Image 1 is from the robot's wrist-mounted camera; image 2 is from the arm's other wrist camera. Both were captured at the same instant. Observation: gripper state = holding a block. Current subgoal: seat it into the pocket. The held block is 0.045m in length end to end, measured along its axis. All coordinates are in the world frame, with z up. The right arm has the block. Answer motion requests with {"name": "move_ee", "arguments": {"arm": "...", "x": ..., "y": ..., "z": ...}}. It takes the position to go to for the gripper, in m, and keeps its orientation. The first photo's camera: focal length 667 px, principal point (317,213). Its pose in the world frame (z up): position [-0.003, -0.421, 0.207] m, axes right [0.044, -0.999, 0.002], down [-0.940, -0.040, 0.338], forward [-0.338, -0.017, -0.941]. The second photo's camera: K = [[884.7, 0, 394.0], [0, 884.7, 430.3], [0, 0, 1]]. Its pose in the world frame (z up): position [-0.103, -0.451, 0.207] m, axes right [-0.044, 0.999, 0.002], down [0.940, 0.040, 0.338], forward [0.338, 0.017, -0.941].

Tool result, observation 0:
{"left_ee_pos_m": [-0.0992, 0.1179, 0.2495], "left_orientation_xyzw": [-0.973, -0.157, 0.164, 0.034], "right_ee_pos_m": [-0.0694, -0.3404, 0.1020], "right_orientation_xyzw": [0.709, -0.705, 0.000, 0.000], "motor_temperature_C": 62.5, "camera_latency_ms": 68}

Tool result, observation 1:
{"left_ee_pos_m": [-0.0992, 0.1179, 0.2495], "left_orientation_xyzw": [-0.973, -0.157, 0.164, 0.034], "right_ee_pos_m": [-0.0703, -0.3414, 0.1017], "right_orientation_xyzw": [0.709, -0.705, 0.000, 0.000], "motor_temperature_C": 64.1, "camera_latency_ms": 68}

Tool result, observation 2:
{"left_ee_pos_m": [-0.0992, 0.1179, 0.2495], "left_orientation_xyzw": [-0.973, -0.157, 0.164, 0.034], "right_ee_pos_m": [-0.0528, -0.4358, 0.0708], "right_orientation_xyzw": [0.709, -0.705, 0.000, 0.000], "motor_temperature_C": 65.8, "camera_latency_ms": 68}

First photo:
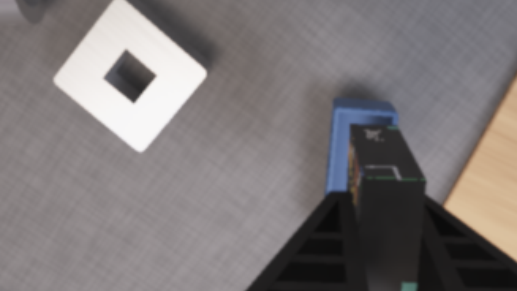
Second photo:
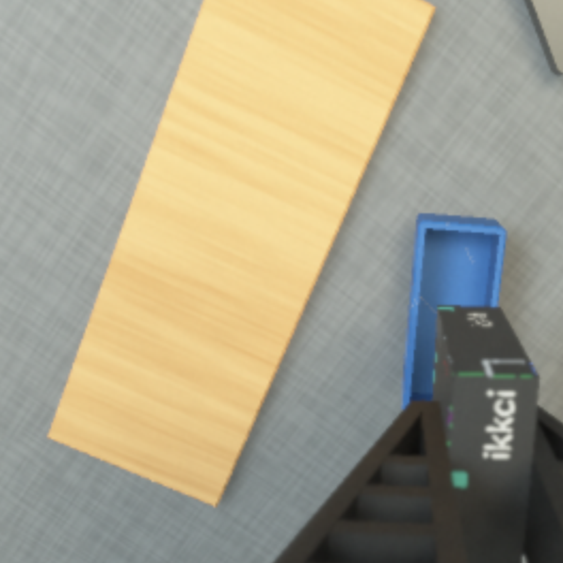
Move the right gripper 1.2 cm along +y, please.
{"name": "move_ee", "arguments": {"arm": "right", "x": -0.0528, "y": -0.4238, "z": 0.0708}}
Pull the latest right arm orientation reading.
[0.709, -0.705, 0.000, 0.000]
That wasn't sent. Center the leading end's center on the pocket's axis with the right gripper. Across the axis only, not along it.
{"name": "move_ee", "arguments": {"arm": "right", "x": -0.0595, "y": -0.4359, "z": 0.0708}}
